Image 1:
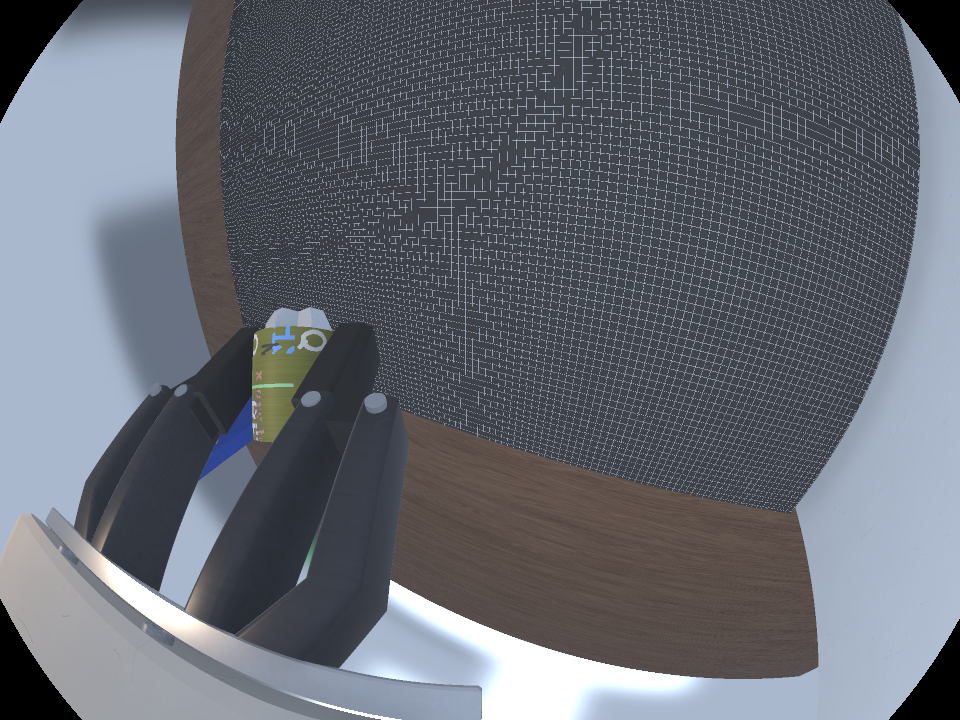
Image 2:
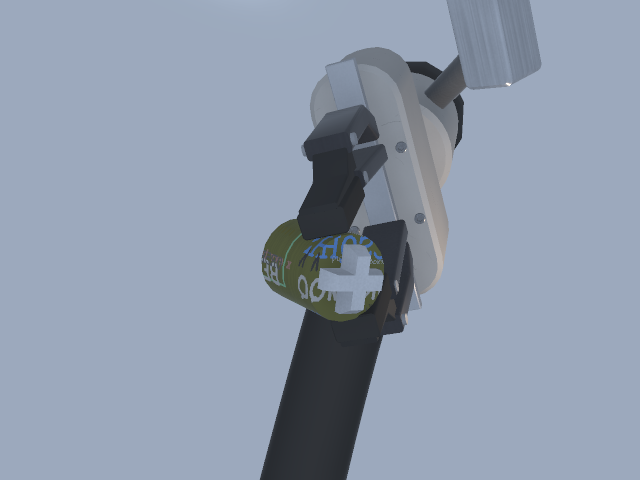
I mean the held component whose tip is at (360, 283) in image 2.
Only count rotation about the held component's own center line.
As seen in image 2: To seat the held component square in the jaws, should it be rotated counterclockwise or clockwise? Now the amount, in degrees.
counterclockwise, 26°
